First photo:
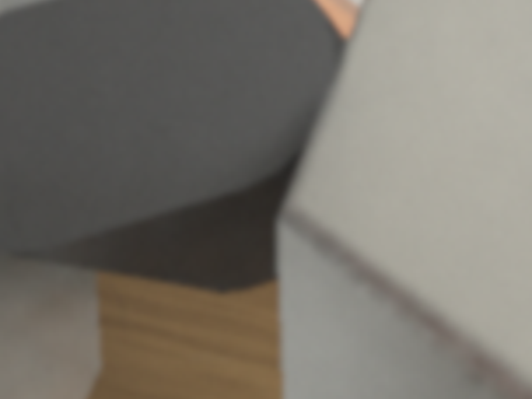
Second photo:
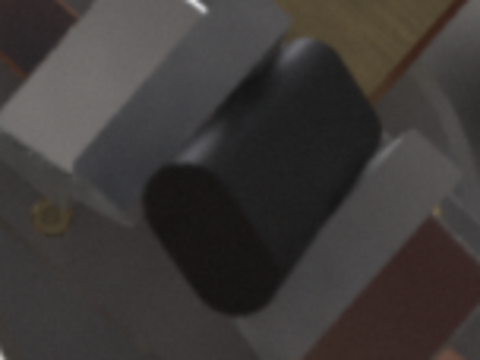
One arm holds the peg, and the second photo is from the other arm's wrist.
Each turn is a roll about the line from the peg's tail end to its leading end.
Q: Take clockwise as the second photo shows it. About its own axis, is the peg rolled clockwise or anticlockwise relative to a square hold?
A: clockwise

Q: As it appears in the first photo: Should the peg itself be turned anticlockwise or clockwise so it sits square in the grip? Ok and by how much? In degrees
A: clockwise, 17 deg

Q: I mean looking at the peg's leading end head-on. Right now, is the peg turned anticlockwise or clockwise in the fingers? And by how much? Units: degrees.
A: clockwise, 17 deg
